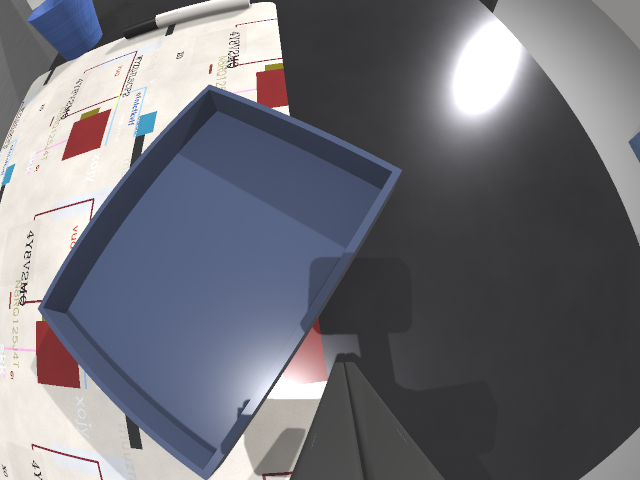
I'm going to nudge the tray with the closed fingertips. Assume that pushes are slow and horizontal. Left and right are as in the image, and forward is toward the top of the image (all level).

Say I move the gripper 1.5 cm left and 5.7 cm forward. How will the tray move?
It slides, and turns counterclockwise by about 15° (seen from above).
